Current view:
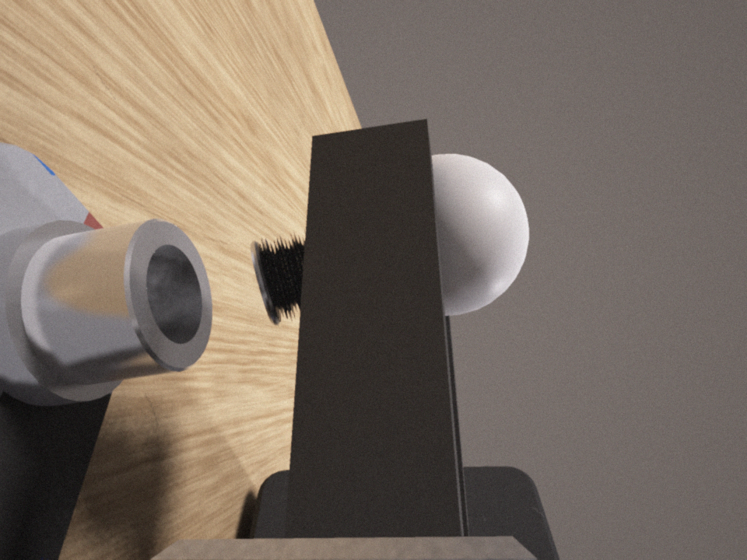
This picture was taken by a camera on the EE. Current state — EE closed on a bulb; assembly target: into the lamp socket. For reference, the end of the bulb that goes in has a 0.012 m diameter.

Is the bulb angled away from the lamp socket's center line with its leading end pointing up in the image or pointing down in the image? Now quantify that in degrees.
down, 5.4°
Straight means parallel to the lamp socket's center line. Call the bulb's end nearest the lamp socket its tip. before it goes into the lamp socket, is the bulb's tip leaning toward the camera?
yes
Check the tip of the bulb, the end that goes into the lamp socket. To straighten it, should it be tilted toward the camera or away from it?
Away from it
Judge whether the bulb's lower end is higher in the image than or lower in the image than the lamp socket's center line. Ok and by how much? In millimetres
lower, 0.6 mm
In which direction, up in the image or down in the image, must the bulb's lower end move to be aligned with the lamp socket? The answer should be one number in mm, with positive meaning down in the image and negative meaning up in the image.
-0.6
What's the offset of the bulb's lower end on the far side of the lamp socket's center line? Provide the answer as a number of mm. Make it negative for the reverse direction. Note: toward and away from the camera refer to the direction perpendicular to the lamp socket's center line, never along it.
2.9
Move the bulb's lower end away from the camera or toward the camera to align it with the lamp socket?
toward
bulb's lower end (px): [262, 284]
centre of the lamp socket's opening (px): [176, 294]
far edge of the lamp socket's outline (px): [200, 290]
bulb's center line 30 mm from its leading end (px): [474, 228]
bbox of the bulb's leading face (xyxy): [249, 241, 273, 326]
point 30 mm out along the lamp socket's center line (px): [408, 255]
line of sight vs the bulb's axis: 85.2°
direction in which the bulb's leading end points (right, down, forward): [-0.96, 0.26, -0.14]
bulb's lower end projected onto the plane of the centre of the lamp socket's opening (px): [188, 296]
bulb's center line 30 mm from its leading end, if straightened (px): [493, 245]
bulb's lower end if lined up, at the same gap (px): [253, 281]
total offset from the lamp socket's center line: 2.9 mm
